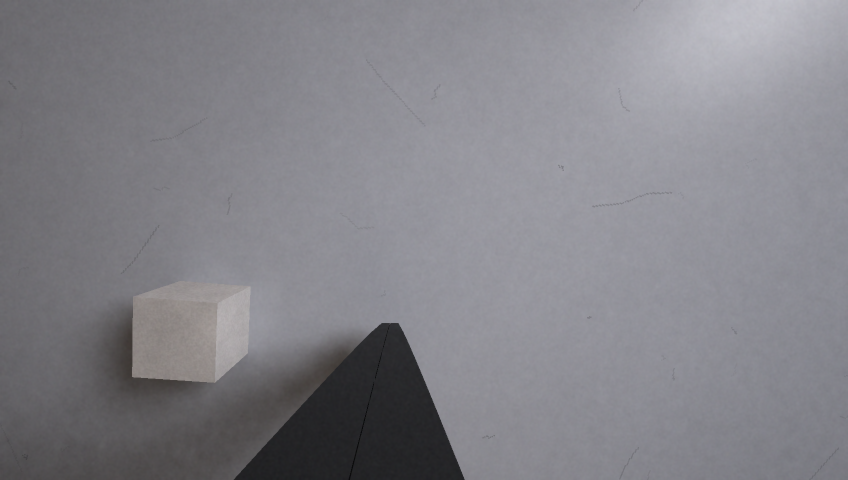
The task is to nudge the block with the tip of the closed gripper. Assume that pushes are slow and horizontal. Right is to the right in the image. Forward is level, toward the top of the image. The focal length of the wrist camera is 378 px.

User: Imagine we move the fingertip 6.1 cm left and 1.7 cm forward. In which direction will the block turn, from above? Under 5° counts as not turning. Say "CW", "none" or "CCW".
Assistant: CCW

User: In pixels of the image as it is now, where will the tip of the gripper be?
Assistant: [225, 297]

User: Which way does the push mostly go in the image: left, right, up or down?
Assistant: left

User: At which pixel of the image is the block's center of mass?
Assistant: [196, 327]
